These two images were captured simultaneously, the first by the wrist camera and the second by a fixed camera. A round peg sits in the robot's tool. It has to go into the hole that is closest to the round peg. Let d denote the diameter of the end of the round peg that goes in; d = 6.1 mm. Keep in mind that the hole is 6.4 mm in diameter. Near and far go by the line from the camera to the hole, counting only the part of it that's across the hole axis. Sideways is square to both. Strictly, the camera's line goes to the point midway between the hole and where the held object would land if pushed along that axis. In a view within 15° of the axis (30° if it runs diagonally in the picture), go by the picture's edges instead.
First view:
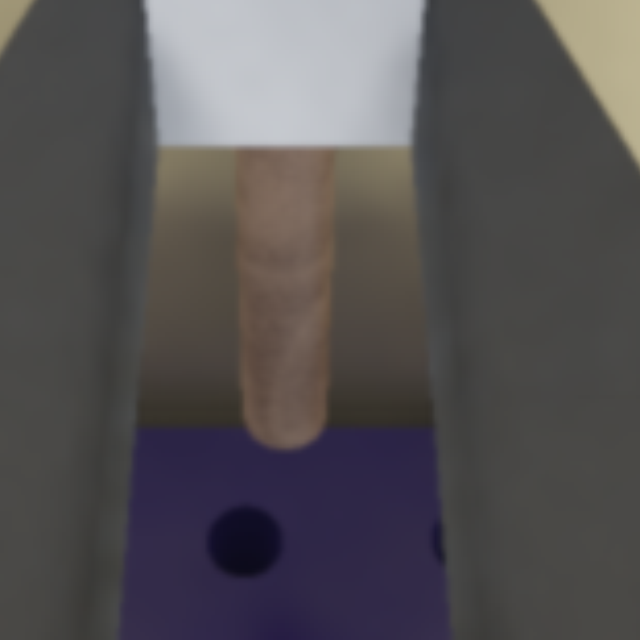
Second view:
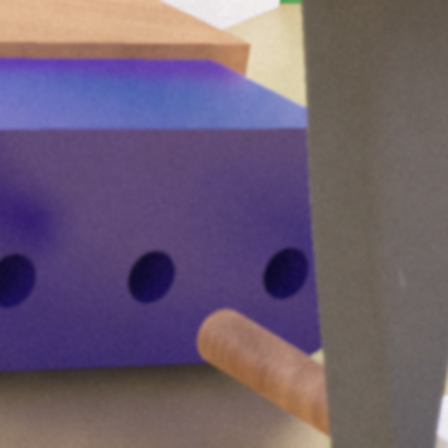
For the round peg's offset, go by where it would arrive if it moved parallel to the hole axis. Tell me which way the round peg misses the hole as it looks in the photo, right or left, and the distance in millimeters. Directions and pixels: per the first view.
Right, 3 millimeters
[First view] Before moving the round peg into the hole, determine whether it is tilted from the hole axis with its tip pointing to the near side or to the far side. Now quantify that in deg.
0 degrees
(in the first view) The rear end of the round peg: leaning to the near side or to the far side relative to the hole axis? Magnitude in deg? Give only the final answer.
0 degrees
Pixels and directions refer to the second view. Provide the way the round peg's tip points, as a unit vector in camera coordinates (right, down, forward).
[-0.47, -0.26, 0.85]
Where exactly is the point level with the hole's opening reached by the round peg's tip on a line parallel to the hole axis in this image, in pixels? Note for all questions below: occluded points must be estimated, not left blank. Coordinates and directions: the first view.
(284, 540)
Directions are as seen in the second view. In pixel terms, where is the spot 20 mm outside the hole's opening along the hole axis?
(250, 337)
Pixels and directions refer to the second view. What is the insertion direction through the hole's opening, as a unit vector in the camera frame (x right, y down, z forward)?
[-0.47, -0.26, 0.85]
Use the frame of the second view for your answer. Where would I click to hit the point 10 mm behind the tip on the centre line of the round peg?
(273, 368)
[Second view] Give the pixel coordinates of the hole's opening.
(151, 277)
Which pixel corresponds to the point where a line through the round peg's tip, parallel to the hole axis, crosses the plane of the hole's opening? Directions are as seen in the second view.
(127, 278)
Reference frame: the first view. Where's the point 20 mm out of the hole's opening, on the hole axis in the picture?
(239, 405)
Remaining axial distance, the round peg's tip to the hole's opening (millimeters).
19 mm
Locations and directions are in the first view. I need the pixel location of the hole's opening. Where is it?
(244, 541)
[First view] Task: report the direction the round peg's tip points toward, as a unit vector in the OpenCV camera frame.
[0.00, 0.72, 0.69]
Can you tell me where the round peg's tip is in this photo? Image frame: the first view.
(284, 411)
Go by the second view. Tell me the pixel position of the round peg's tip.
(221, 336)
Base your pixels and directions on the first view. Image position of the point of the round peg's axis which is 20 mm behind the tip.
(284, 238)
